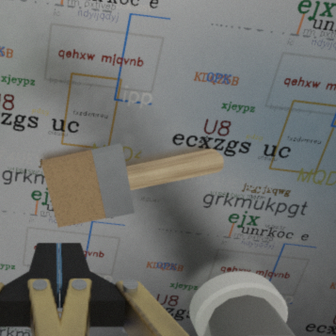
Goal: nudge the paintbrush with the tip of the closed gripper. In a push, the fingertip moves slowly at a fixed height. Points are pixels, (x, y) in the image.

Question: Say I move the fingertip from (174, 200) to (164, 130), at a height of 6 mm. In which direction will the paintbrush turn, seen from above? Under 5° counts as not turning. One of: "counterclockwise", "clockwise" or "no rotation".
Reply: counterclockwise
